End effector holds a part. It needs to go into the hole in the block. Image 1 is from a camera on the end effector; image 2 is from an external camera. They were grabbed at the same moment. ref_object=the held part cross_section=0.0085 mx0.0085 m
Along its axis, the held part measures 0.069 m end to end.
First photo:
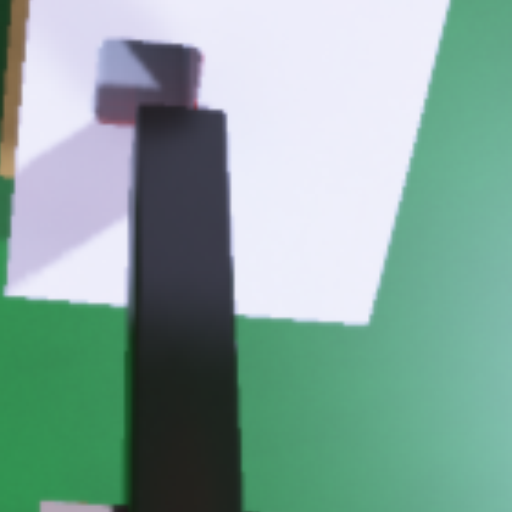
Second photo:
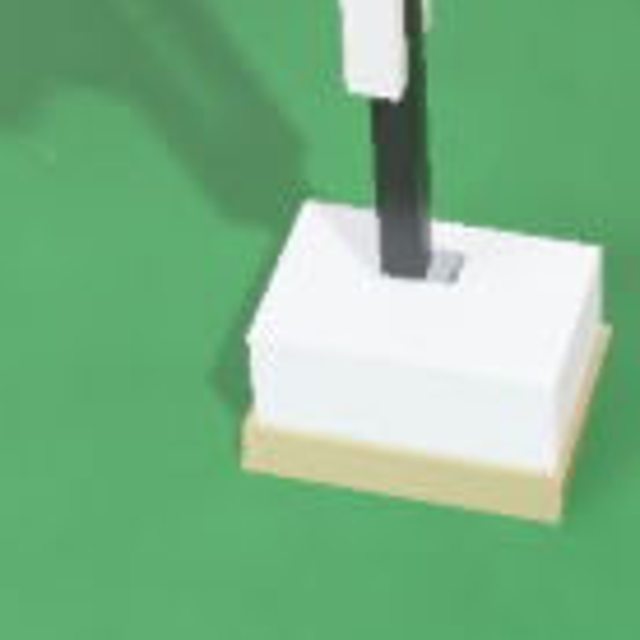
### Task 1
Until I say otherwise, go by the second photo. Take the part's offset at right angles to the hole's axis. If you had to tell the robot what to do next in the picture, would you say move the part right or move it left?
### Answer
I'd say move it right.
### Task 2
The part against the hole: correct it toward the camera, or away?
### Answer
away
